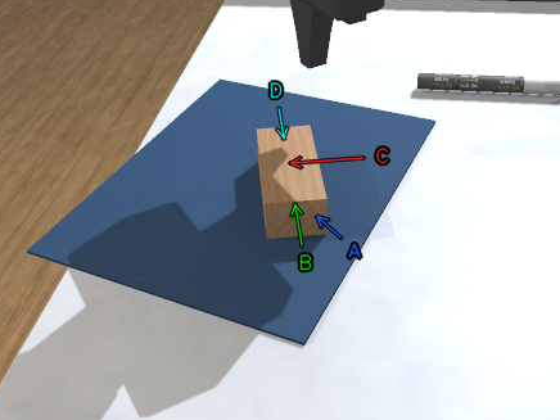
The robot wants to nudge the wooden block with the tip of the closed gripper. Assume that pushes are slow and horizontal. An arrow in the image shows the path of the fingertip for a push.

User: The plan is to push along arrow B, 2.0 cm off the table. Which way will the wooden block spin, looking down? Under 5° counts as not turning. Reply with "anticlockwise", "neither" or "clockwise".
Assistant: neither
